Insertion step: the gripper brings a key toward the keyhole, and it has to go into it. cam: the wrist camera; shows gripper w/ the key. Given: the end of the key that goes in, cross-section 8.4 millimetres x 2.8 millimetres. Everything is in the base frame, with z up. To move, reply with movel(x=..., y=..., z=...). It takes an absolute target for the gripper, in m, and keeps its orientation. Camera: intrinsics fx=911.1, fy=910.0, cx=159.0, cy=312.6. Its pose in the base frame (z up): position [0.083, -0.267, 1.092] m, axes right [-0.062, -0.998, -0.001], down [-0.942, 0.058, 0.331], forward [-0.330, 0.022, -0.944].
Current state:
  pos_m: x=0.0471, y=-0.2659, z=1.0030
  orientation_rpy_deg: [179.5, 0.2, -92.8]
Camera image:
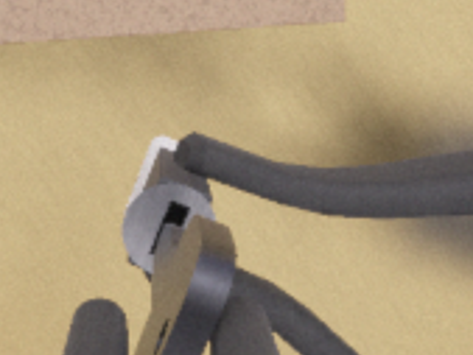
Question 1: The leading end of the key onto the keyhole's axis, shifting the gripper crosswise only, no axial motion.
movel(x=0.0472, y=-0.2657, z=1.0030)

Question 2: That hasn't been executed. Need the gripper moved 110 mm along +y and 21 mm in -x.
movel(x=0.0261, y=-0.1559, z=1.0030)
